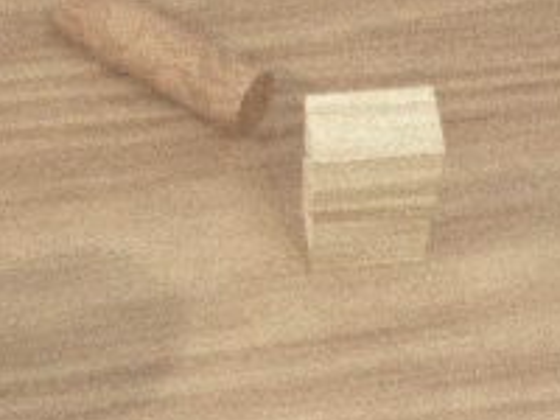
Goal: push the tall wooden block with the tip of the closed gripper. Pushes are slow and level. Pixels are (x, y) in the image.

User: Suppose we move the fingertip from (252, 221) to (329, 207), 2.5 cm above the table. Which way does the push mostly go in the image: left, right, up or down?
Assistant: right

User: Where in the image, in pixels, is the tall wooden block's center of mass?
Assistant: (368, 183)

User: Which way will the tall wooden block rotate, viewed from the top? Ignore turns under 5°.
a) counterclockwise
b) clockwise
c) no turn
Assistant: c
